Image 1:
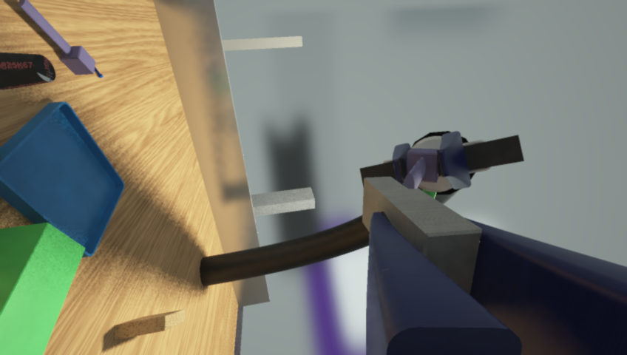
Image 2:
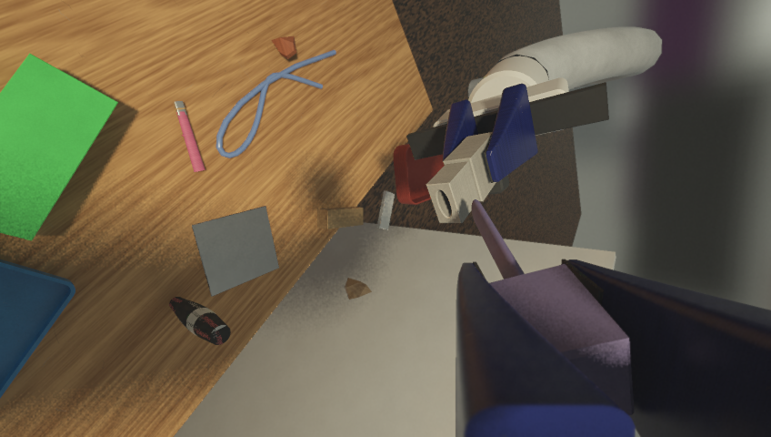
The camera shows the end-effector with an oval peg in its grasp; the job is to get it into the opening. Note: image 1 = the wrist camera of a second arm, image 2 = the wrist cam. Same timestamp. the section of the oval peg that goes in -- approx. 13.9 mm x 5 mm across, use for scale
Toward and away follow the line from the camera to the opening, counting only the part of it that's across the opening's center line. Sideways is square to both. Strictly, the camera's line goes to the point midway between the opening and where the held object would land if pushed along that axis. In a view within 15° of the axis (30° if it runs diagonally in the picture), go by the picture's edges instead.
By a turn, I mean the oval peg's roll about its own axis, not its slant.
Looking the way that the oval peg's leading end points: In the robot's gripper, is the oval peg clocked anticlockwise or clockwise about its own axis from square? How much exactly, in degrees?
16° anticlockwise

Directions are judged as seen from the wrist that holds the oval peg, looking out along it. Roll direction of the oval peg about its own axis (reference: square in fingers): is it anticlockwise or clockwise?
Anticlockwise
